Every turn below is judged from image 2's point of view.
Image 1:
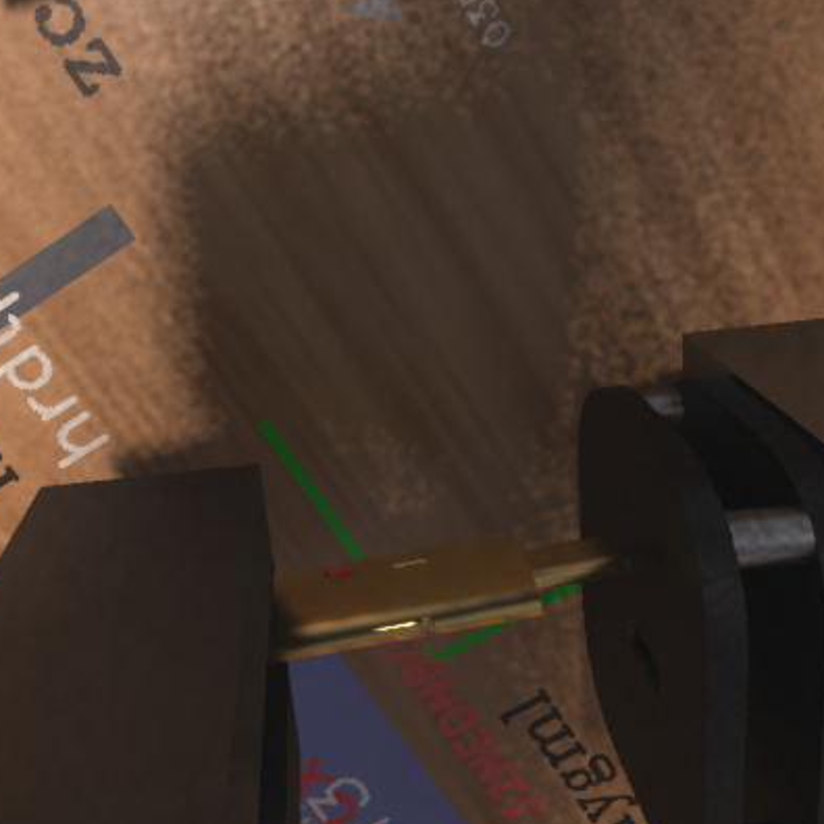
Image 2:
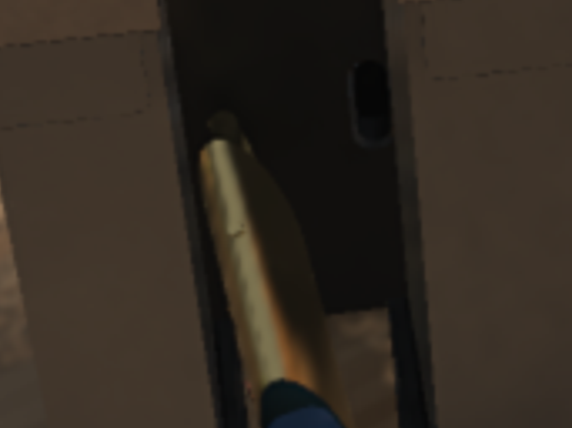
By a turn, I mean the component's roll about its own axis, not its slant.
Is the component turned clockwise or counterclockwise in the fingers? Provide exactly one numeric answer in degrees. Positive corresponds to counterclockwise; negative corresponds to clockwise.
+14

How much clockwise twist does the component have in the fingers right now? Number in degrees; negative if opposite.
-14
